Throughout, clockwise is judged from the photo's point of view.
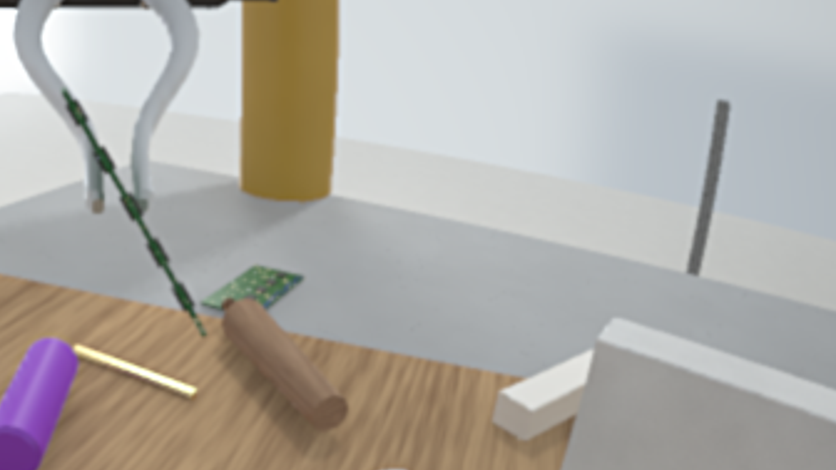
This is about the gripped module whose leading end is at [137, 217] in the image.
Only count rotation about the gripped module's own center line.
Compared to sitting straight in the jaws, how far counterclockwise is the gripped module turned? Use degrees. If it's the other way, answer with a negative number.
29
